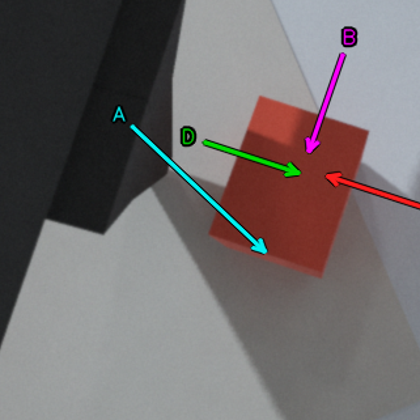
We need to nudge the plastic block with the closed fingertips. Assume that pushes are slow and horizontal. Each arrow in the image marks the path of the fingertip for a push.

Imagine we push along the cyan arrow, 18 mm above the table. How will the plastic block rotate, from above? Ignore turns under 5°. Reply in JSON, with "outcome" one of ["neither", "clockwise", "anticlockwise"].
{"outcome": "anticlockwise"}
